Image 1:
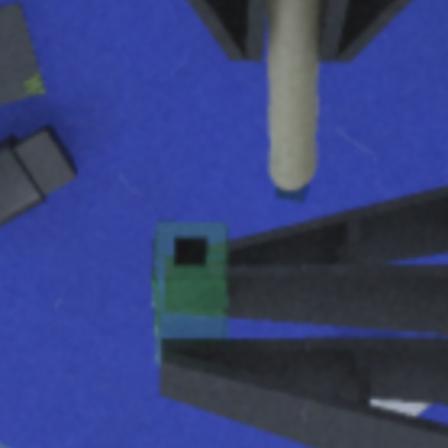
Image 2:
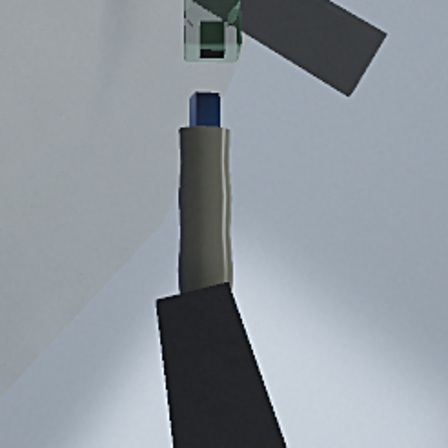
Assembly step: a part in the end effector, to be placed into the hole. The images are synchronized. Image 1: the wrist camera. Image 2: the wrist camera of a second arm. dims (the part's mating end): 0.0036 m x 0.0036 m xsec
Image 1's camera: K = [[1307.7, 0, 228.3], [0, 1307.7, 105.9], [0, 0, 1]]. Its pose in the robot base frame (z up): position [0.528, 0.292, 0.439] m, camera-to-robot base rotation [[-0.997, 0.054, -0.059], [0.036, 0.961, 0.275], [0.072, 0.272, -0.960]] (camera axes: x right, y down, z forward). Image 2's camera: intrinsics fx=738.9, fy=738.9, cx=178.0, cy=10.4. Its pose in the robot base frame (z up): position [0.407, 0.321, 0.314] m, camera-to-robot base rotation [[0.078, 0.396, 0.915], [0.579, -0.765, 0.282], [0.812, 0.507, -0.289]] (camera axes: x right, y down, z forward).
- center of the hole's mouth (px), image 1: x=190, y=251
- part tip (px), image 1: x=293, y=189
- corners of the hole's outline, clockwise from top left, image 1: x=174, y=237, x=207, y=237, x=206, y=265, x=173, y=265
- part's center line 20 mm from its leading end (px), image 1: x=293, y=81
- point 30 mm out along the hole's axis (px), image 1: x=187, y=99
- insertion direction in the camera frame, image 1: [-0.01, 0.63, 0.78]
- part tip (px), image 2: x=204, y=94
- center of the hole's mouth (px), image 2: x=212, y=53
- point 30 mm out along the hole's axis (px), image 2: x=215, y=238
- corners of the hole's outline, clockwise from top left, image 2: x=200, y=49, x=225, y=49, x=223, y=58, x=199, y=57
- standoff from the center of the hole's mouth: 11.0 mm
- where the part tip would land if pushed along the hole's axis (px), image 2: x=203, y=26
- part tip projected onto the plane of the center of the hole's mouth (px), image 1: x=288, y=239

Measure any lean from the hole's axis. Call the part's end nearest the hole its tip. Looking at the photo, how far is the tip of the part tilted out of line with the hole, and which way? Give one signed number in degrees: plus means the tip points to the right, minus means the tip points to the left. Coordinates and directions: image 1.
3°

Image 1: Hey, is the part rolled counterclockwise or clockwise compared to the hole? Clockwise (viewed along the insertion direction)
clockwise

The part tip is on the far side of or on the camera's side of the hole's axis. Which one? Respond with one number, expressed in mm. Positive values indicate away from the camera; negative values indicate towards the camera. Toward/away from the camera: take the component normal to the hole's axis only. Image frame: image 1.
2.3

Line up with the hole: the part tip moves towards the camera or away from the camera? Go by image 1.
towards

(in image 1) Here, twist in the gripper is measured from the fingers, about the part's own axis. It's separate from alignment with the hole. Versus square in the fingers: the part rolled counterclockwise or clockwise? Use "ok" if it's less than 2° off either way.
clockwise

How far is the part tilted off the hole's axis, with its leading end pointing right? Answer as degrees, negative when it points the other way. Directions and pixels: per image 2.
0

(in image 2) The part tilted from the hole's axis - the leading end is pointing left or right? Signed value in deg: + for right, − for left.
0
